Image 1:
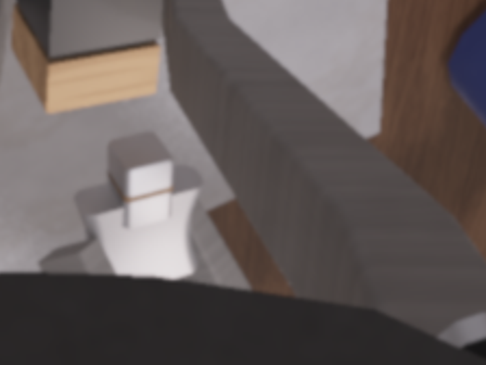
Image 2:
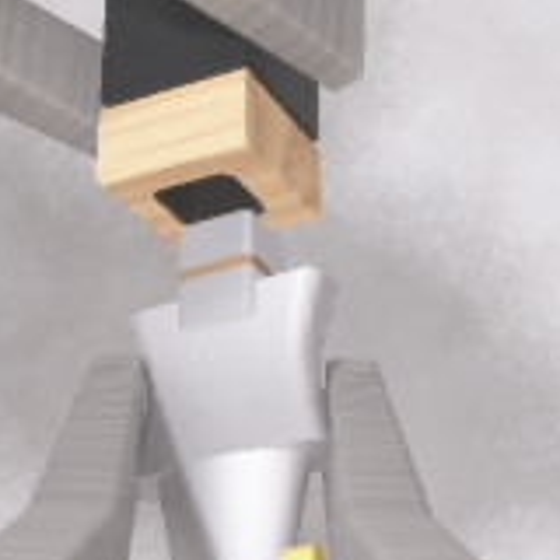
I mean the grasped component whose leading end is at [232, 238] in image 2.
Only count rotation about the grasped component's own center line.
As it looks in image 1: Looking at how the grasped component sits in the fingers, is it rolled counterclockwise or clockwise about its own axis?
clockwise
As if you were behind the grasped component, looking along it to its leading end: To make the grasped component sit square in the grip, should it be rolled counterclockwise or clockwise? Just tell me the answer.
clockwise
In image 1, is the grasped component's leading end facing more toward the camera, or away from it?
toward
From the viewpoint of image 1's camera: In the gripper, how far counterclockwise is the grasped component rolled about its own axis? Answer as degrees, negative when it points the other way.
-28
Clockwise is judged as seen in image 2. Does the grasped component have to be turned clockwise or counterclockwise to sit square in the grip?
clockwise
